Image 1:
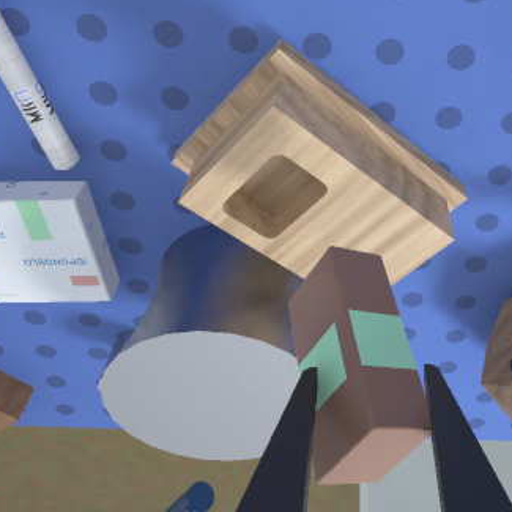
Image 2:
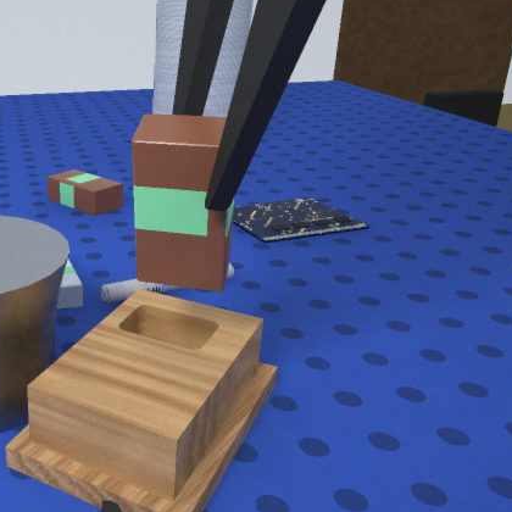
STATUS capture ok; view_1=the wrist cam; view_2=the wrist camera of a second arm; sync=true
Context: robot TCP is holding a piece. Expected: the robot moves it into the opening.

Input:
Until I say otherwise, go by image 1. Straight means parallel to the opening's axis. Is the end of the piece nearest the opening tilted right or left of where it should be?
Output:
left

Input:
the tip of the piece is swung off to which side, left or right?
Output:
left

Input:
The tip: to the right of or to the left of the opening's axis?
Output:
Right

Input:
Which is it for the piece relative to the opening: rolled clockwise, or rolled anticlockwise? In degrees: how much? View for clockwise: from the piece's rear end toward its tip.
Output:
13.1 degrees anticlockwise

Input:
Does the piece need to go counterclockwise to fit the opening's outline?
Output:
No

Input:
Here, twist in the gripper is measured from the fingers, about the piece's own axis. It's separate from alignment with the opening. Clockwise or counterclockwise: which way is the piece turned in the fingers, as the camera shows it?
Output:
clockwise

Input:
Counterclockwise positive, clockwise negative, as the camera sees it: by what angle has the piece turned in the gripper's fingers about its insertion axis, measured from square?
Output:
-32.1°

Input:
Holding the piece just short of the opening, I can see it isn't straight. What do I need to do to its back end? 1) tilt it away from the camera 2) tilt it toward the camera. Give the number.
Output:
2

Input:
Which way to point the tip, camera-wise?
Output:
Away from the camera.

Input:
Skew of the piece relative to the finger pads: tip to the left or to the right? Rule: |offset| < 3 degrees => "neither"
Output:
Left

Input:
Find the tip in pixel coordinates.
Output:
(334, 279)

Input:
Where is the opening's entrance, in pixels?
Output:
(274, 198)

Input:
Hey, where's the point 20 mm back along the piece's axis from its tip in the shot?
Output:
(349, 345)

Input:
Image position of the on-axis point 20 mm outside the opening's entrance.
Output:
(266, 244)

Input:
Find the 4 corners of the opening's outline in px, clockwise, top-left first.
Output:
(217, 208), (277, 150), (332, 189), (271, 241)

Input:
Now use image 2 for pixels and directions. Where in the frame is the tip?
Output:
(183, 269)

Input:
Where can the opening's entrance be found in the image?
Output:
(168, 325)

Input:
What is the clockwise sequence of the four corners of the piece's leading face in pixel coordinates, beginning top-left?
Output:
(147, 249), (230, 258), (223, 293), (136, 281)

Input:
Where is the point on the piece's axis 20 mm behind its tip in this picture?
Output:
(184, 214)

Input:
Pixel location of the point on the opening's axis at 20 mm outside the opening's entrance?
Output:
(170, 273)

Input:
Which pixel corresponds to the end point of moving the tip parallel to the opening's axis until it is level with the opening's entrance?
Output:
(179, 356)

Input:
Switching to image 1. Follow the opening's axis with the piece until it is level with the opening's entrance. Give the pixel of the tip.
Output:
(337, 206)

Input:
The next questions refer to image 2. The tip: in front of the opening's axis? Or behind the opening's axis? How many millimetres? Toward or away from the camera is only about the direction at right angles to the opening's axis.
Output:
19 mm in front

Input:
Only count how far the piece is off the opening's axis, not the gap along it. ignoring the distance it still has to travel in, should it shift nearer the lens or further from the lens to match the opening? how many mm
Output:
further from the lens, 19 mm
